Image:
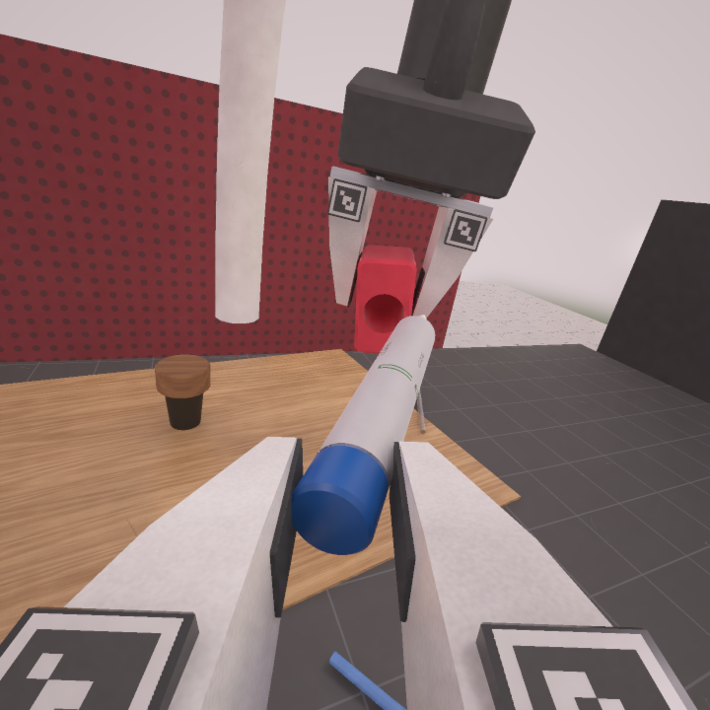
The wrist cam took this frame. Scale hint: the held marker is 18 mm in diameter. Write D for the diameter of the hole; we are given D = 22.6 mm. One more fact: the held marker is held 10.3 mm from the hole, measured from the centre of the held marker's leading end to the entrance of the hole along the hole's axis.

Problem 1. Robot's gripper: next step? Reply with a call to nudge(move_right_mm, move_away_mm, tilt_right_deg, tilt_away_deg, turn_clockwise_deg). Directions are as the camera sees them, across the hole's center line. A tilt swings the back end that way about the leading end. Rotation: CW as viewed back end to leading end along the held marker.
nudge(-20.5, 1.5, 11, 4, 0)
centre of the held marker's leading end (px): (423, 316)
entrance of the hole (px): (383, 314)
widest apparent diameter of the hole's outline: 42 px
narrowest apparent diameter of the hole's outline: 39 px
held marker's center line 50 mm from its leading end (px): (406, 352)
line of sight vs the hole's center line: 20.6°
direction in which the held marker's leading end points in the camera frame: [0.29, -0.38, 0.88]
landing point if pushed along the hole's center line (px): (422, 309)
